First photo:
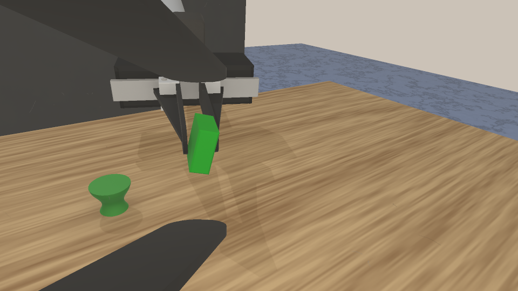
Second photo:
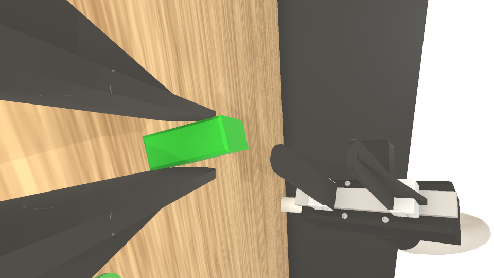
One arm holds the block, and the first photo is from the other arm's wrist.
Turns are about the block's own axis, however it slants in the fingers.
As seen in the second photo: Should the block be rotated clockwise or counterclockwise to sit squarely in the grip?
Clockwise
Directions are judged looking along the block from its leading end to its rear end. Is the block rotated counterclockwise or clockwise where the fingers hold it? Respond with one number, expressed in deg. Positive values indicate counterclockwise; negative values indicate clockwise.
-14
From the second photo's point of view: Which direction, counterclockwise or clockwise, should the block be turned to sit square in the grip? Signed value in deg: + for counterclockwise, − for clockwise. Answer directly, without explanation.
-14
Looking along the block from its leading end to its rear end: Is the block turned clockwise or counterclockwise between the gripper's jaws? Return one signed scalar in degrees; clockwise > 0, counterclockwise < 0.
14
